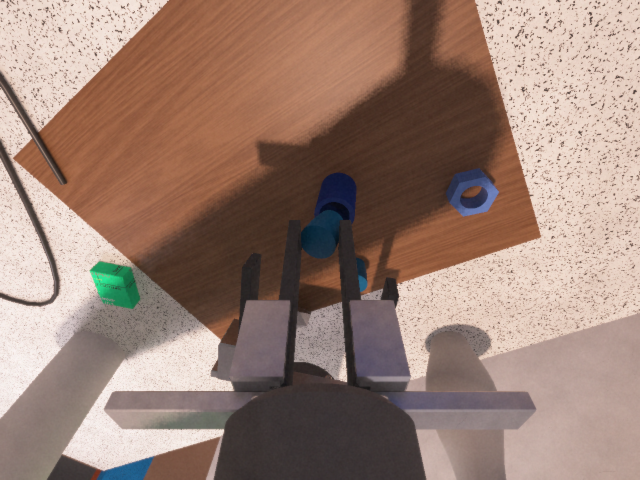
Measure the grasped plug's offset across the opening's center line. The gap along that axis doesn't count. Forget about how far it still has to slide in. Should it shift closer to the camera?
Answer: No
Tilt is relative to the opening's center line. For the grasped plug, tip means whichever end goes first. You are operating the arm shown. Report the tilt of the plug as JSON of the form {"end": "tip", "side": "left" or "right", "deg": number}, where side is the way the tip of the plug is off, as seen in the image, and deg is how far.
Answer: {"end": "tip", "side": "right", "deg": 13}
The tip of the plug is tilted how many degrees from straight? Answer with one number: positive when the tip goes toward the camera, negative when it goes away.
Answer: -3°
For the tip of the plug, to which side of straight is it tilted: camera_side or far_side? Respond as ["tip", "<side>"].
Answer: ["tip", "far_side"]
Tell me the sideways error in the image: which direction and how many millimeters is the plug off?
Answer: Left, 1 mm
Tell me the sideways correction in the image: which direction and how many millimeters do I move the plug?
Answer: Right, 1 mm
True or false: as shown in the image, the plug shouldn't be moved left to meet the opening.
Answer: True
